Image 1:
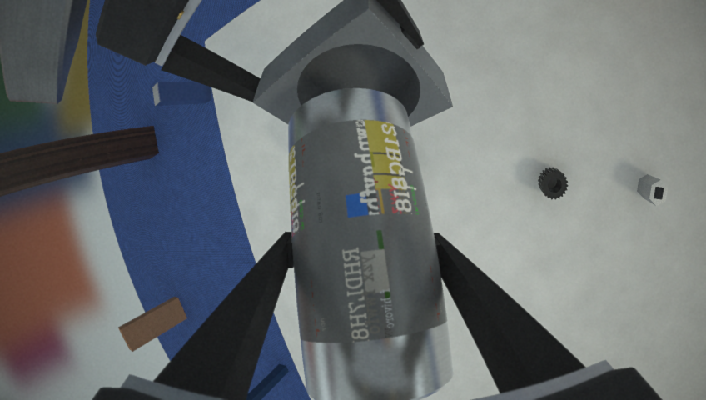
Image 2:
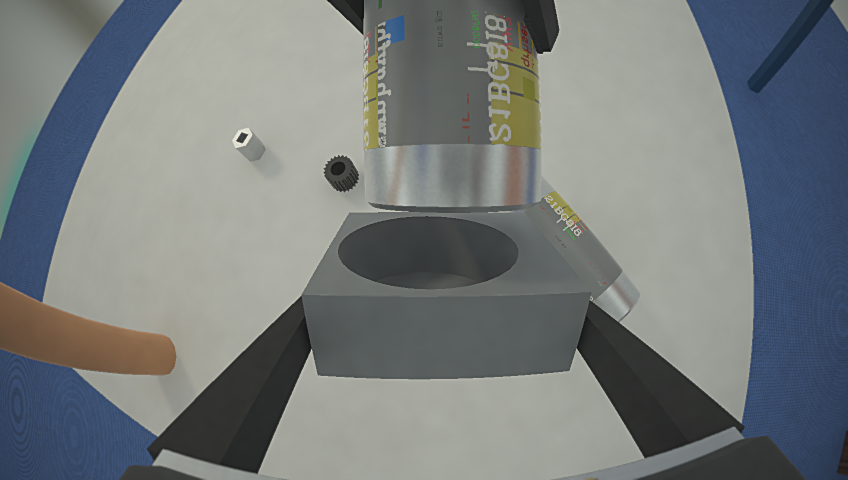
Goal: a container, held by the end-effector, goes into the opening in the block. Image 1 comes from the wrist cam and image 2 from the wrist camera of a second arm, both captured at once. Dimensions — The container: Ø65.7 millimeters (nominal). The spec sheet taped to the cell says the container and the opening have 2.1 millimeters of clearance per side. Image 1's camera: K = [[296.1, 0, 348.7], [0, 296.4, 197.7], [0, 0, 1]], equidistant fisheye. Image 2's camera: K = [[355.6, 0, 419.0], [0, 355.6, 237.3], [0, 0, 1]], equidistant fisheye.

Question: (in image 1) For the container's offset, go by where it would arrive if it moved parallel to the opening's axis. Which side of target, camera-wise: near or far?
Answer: Far.
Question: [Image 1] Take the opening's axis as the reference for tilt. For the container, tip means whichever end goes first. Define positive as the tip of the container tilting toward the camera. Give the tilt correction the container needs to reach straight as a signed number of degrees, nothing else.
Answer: -7
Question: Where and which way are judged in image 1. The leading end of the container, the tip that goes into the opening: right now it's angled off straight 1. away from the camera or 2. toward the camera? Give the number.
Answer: 2
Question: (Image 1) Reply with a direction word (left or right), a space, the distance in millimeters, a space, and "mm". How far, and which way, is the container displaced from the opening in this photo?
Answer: left 5.6 mm
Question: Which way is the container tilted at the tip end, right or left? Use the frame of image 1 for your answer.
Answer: Left
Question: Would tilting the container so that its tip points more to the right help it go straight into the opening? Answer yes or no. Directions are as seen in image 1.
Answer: yes
